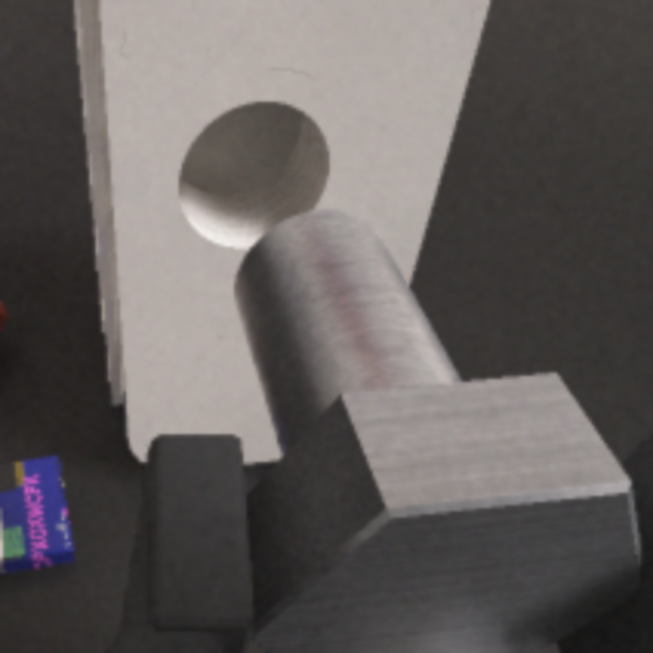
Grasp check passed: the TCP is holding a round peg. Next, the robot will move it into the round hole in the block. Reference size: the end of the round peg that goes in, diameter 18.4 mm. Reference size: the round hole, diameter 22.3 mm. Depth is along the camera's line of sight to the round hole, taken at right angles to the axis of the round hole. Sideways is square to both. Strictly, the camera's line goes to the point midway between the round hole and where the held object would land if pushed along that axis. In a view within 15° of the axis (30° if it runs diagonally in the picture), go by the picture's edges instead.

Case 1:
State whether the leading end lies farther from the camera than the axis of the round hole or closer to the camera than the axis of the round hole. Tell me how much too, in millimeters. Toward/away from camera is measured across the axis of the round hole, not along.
closer, 2 mm
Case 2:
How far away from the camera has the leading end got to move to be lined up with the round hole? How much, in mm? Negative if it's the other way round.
+2
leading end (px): [310, 280]
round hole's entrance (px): [254, 180]
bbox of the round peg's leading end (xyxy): [234, 209, 386, 342]
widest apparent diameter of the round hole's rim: 160 px
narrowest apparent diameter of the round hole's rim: 135 px
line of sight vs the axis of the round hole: 31 deg
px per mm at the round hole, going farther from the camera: 6.1
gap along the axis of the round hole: 29 mm
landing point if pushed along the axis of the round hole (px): [259, 162]
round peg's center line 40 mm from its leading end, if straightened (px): [428, 557]
